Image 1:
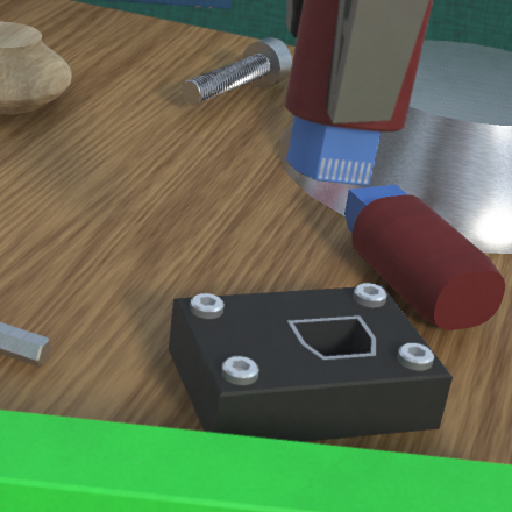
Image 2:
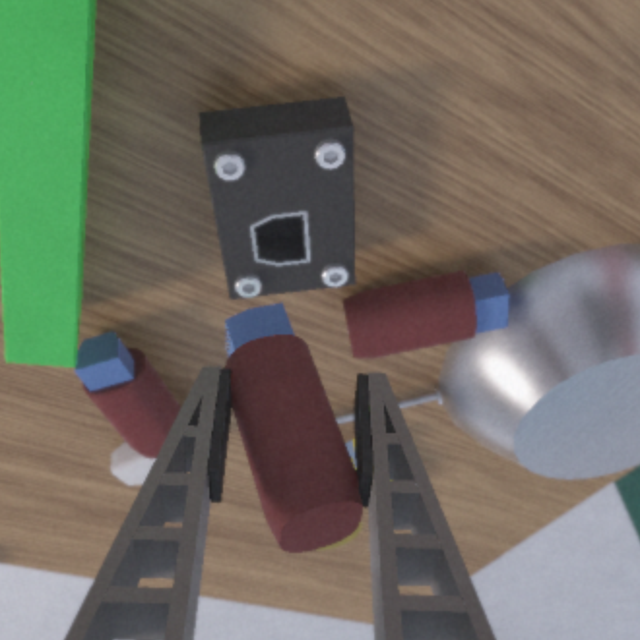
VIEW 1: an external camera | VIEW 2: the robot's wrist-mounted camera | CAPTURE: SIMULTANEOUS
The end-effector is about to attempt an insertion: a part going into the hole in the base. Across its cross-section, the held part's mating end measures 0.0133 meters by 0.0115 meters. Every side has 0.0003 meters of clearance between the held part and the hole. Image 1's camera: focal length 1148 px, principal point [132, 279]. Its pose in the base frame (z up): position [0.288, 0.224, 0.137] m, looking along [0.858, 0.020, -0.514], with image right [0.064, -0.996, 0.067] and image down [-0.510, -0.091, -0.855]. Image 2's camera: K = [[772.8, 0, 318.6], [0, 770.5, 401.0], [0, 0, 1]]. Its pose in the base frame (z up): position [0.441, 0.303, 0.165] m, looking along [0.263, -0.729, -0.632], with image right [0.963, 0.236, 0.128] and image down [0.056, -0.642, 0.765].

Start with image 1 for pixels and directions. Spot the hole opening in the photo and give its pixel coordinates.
[336, 337]
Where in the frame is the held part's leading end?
[331, 174]
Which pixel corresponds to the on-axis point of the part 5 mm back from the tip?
[337, 146]
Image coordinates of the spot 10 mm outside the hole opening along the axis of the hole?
[344, 294]
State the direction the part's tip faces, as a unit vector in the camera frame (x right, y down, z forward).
[-0.14, 0.93, 0.34]
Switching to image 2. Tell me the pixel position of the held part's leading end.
[253, 328]
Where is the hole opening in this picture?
[280, 240]
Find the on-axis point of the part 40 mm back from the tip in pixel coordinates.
[311, 500]
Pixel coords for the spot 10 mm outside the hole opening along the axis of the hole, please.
[284, 267]
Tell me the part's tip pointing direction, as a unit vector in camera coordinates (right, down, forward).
[-0.30, -0.80, 0.52]
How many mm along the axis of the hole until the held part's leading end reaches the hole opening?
40.4 mm
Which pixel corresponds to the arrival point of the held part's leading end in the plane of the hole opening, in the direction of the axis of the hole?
[240, 207]
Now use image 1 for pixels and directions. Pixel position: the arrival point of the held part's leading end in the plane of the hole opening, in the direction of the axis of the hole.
[298, 366]
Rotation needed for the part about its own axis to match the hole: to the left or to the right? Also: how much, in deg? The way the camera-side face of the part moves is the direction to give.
Right, 5.8°
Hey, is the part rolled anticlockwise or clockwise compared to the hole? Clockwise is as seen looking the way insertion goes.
Clockwise
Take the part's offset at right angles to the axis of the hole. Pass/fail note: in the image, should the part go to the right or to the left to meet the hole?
To the right
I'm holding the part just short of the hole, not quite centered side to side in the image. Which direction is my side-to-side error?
Leftward.
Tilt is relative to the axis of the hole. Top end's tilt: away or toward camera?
away
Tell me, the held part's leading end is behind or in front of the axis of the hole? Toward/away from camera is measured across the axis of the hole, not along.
In front
